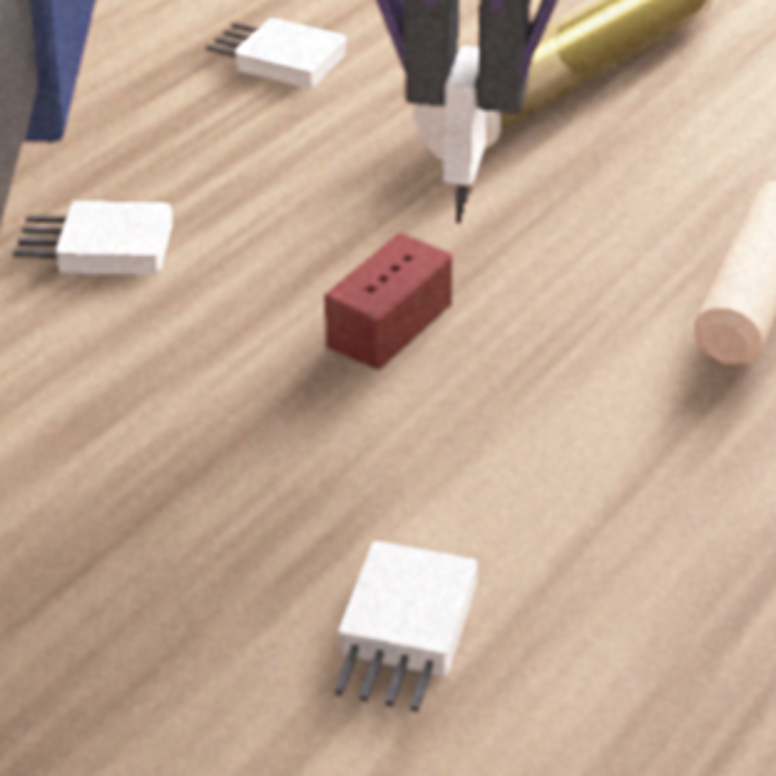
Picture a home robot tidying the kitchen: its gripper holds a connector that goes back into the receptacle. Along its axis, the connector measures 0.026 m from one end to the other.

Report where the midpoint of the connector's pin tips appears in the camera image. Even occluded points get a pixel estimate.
(463, 207)

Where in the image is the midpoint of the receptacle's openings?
(389, 273)

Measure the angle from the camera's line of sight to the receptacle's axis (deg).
54°

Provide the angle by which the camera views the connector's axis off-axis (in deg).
61°

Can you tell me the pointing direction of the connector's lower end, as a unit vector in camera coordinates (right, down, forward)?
[-0.02, 0.94, 0.35]

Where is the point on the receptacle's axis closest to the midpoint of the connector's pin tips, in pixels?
(388, 224)

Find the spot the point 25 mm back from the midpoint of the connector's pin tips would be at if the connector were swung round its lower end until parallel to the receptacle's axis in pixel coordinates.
(465, 78)

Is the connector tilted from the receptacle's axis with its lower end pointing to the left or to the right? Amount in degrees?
left, 1°

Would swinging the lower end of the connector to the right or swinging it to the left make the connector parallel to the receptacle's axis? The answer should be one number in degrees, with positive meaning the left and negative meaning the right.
-1

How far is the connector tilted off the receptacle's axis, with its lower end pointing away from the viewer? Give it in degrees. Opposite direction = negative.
-6

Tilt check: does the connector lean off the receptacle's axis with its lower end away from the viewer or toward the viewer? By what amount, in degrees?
toward, 6°

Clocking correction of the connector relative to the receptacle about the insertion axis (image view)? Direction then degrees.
CW 25 deg

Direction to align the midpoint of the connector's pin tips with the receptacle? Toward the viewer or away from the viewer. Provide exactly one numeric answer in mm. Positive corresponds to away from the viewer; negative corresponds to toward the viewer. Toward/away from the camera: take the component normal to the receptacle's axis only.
-5.0
